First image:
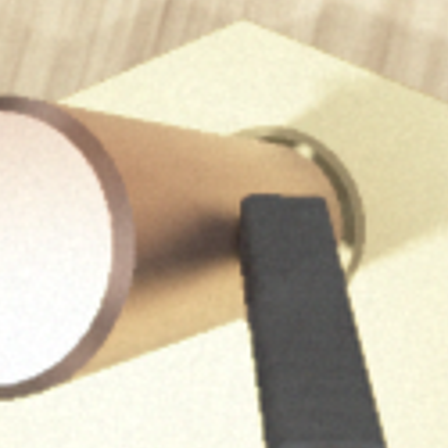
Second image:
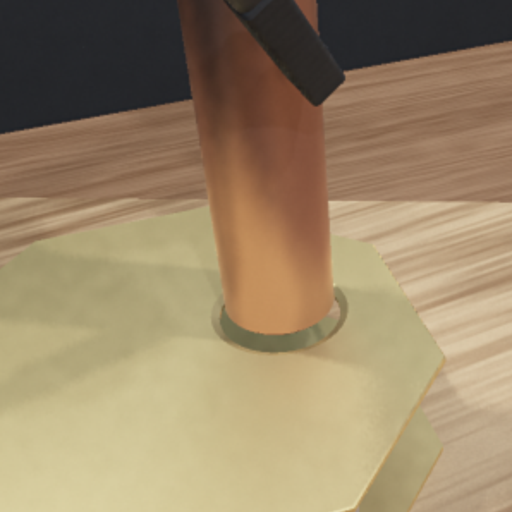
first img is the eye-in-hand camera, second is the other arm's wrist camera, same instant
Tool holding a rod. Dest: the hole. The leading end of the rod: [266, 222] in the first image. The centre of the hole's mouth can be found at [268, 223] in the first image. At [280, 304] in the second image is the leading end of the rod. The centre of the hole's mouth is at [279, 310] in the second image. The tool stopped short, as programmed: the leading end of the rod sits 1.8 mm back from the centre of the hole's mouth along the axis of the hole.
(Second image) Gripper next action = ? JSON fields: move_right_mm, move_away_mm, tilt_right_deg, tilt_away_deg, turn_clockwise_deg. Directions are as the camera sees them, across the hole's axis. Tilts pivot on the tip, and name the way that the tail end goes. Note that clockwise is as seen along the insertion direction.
{"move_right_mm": -0.2, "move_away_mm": -0.1, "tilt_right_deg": 0, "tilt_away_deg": 0, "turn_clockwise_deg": 0}

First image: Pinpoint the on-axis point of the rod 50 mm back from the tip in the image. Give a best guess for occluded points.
[179, 229]

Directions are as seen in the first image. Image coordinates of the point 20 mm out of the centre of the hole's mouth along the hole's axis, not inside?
[238, 226]

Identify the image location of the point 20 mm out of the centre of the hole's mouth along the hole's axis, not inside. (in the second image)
[272, 244]

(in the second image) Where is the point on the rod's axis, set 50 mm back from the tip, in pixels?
[260, 122]

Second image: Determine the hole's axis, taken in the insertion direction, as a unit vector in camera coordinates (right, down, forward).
[-0.01, 0.75, 0.66]

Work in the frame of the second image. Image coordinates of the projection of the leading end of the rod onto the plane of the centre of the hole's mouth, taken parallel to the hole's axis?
[280, 310]

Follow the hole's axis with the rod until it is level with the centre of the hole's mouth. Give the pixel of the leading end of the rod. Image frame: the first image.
[269, 222]
